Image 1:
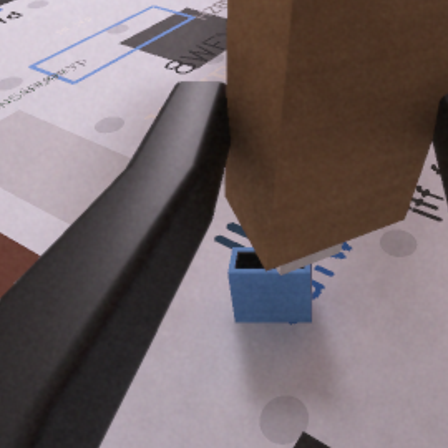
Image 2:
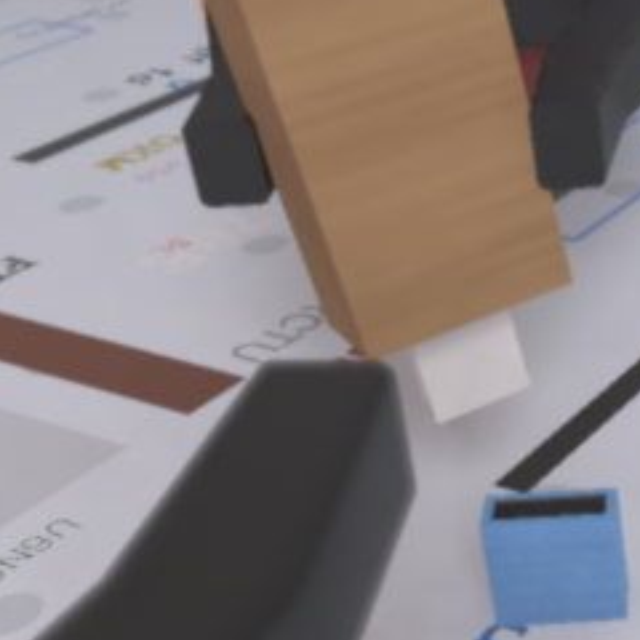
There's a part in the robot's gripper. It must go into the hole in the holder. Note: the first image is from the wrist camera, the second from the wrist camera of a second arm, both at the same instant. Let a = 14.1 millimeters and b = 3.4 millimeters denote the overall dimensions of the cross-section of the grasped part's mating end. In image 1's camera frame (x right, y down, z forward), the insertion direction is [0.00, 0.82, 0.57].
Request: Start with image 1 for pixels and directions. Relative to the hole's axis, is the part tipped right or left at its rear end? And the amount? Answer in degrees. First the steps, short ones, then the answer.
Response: Tip at [306, 258]
50 mm back along its center line: [343, 50]
If it were straight, that would be at [298, 36]
The difference has a component of 42.0 px right
At about 6.52 px/mm, that's 42.0 / 6.52 = 6.4 mm
Its rear end leans asin(6.4 / 50) = 7° that way, so its tip points left
Answer: 7° right

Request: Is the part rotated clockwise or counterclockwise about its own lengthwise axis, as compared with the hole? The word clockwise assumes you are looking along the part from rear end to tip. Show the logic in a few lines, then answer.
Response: Across its tip, its midline runs from [277, 269] to [334, 247]
Matched to the hole, that would run from [273, 255] to [339, 261]
So it's rolled about 30° counterclockwise
Answer: Counterclockwise

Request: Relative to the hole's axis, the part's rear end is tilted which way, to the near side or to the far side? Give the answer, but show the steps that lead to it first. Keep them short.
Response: If it were straight, the part would be seen about 42° from end-on
It's seen about 38° from end-on
Its rear end leans 42 - 38 = 4° to the near side, so its tip points to the far side
Answer: Near side

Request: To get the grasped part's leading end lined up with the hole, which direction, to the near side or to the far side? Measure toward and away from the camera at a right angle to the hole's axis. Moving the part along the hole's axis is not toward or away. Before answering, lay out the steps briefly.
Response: Image 1: tip at [306, 258], hole at [270, 260]
Image 2: tip at [480, 401], hole at [549, 506]
Let g be the gap along the axis, d the offset away from image 1's camera, and s the offset to the right in image 1
s ≈ 7.8 mm
In image 1 it looks -0.5 mm out along the axis: 0.67 g + 0.74 d - 0.03 s = -0.5
In image 2 it looks 16.0 mm out along the axis: 0.83 g - 0.56 d + 0.03 s = 16.0
Solving: g = 11.6 mm, d = -10.9 mm
Answer: Far side

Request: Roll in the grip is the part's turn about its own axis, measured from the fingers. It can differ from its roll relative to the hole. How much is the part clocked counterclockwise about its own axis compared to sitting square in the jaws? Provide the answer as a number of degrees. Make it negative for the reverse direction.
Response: 30
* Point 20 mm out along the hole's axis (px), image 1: [264, 194]
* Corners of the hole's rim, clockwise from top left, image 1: [238, 252], [303, 252], [302, 267], [236, 267]
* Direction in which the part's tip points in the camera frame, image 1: [-0.14, 0.77, 0.62]
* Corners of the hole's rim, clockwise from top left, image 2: [496, 501], [605, 494], [603, 512], [492, 519]
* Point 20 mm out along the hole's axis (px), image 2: [531, 381]
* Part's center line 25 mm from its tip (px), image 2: [428, 234]
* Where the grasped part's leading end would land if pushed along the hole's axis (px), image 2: [492, 471]
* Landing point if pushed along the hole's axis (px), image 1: [308, 295]
